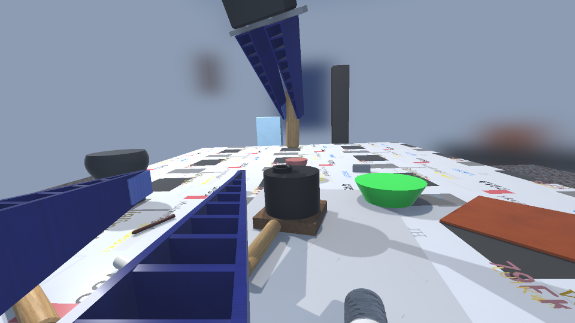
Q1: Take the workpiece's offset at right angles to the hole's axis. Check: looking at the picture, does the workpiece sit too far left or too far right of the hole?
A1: Too far right
